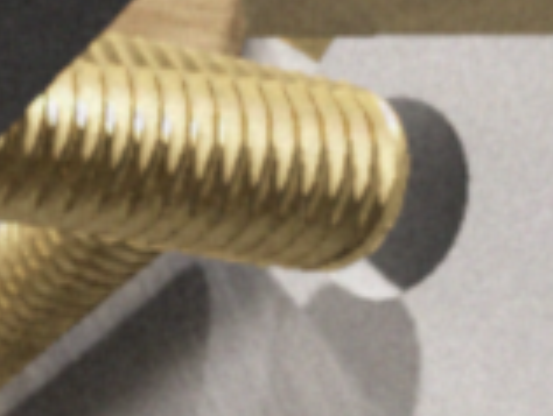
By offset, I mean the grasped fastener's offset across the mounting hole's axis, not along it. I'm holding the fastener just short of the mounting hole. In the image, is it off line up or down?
up
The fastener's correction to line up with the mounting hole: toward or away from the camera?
Away
